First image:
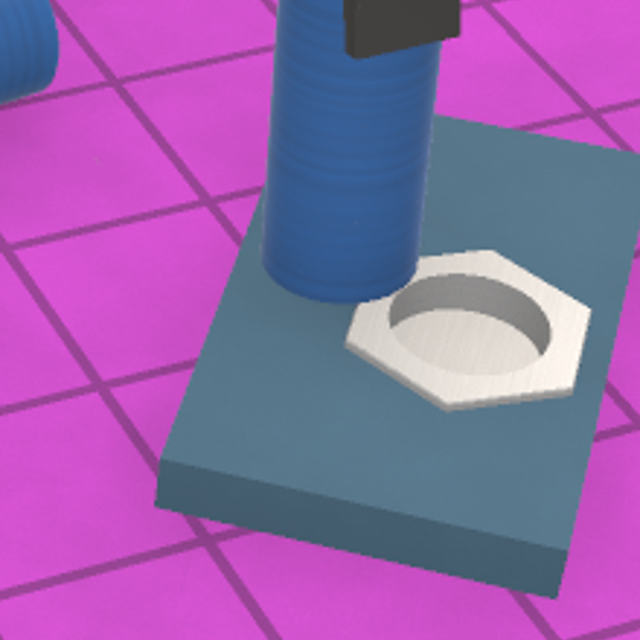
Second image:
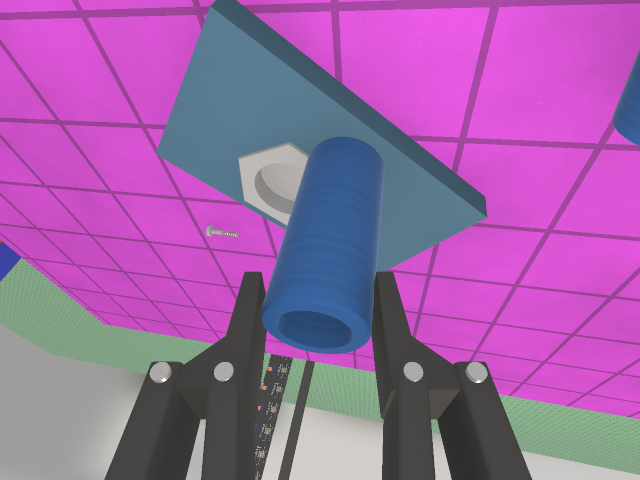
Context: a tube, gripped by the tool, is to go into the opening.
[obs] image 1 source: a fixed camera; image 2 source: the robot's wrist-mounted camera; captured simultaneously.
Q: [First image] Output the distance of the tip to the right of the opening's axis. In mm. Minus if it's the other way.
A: -29.8
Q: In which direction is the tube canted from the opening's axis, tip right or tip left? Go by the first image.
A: right
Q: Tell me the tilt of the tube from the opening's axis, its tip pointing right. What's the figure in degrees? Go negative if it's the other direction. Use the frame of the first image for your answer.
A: 3
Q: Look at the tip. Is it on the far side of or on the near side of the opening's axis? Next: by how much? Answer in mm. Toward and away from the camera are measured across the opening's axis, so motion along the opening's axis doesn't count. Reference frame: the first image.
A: 14.3 mm to the far side
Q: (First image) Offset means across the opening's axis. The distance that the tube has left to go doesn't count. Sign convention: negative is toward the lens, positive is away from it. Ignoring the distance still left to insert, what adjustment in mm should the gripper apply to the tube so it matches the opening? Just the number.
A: -14.3
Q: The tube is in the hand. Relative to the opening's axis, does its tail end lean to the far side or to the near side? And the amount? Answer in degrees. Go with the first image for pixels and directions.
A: 1° to the far side
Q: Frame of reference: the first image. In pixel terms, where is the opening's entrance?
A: (469, 323)
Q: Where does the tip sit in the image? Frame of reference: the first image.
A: (339, 257)
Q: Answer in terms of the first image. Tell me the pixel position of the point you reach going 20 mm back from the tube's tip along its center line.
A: (345, 181)
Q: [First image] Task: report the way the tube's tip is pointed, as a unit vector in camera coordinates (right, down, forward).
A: [0.04, 0.76, 0.64]
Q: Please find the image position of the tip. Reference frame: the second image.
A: (345, 170)
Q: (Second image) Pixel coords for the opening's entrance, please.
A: (288, 190)
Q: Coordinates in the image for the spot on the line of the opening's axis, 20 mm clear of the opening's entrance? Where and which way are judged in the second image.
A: (276, 221)
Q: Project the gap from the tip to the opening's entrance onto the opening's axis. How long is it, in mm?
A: 1.1 mm
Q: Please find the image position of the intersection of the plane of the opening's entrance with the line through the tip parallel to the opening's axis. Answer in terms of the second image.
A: (345, 168)
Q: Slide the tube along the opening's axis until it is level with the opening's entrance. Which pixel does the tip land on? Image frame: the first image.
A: (338, 261)
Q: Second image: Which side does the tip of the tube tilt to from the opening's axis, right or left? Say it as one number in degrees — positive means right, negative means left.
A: -2
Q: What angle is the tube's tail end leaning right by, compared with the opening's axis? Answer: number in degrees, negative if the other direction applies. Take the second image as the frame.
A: 2
